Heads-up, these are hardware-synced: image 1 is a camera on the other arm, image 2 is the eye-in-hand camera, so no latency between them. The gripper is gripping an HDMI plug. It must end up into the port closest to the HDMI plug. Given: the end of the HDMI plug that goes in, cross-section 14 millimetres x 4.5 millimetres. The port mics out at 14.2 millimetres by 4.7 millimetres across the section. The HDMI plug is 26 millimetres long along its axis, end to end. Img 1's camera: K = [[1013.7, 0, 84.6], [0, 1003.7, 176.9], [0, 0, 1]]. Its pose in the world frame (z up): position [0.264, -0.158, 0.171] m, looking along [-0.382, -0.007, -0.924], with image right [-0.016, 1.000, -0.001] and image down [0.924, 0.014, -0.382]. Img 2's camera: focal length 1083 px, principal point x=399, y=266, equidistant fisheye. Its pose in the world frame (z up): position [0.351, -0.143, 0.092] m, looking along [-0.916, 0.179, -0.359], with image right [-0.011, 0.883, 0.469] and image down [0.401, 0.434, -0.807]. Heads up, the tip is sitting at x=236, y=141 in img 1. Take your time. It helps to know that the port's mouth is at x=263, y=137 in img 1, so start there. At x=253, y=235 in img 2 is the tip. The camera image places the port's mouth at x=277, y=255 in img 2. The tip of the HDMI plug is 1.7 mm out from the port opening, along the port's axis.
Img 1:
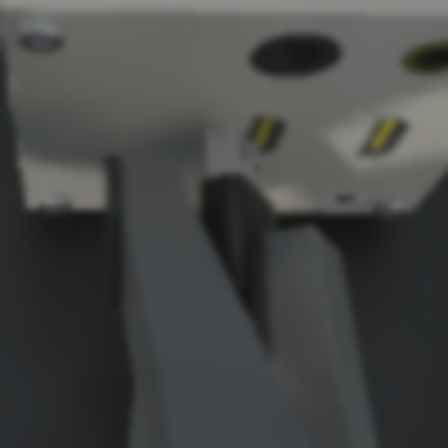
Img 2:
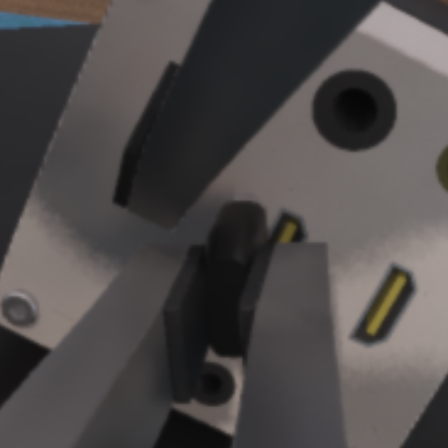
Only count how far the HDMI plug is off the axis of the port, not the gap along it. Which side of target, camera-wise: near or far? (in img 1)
Near.
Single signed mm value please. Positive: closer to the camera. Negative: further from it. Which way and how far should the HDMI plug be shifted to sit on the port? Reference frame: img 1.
-2.8
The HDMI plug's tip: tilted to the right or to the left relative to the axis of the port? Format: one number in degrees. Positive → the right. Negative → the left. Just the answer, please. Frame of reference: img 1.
0
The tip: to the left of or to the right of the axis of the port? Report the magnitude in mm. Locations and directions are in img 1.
4.3 mm left
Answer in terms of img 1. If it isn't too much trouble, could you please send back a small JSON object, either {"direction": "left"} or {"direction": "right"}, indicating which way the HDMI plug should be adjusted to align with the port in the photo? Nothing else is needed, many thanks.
{"direction": "right"}
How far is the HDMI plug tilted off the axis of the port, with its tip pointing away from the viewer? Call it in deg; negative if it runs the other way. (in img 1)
0
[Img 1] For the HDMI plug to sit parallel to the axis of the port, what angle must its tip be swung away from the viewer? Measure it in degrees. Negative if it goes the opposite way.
0
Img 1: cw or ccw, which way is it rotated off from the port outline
ccw
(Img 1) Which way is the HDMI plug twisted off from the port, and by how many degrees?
Counterclockwise, 29°
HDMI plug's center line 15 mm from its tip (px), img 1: x=240, y=229
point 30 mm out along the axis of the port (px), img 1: x=274, y=317
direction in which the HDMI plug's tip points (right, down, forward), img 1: [0.02, -0.92, 0.39]
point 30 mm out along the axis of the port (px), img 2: x=251, y=344
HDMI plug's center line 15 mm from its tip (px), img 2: x=240, y=275
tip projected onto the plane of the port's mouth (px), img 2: x=255, y=231
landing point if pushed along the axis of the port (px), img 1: x=235, y=131
